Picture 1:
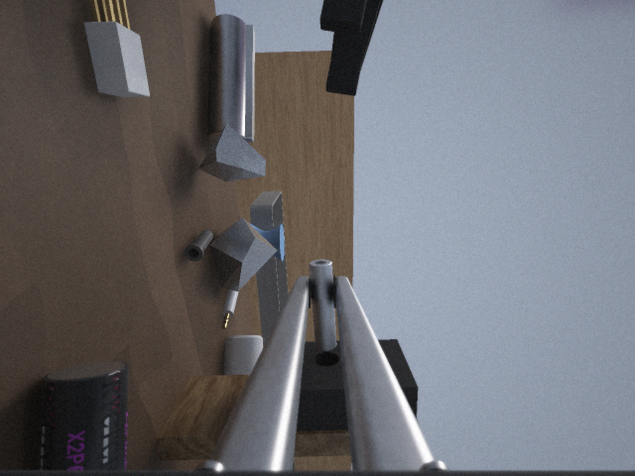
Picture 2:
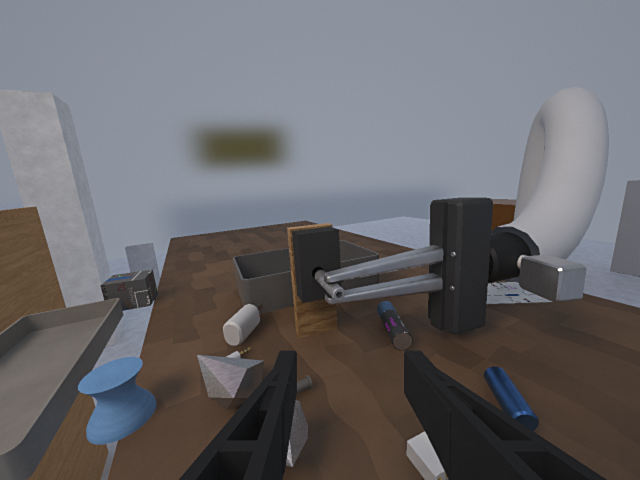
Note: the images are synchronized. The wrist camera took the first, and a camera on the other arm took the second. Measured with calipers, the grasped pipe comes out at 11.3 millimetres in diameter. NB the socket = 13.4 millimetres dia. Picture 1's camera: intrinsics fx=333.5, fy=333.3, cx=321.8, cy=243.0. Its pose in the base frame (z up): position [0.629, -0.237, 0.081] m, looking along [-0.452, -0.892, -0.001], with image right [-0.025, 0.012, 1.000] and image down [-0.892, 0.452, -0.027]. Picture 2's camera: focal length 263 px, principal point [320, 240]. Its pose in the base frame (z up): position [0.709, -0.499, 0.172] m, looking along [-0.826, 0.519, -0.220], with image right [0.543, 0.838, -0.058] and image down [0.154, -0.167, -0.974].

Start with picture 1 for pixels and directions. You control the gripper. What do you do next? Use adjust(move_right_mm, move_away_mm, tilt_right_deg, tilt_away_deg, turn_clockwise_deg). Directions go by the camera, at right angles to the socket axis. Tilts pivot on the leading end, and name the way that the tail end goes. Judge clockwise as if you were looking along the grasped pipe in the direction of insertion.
adjust(0.1, -0.7, 2, 1, 0)
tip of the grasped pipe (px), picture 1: [326, 344]
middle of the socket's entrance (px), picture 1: [326, 359]
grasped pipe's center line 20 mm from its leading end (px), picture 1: [323, 309]
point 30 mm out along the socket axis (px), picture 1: [325, 306]
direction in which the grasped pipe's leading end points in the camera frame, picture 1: [0.06, 0.97, 0.24]
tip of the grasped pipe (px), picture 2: [320, 275]
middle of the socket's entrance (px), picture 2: [318, 272]
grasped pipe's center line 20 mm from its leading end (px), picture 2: [327, 283]
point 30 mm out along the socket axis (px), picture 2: [328, 282]
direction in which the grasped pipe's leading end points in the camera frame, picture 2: [-0.34, -0.22, 0.91]
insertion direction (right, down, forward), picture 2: [-0.33, -0.19, 0.92]
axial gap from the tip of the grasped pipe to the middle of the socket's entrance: 8.0 mm
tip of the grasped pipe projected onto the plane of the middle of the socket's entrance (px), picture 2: [317, 273]
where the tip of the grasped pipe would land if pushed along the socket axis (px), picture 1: [326, 358]
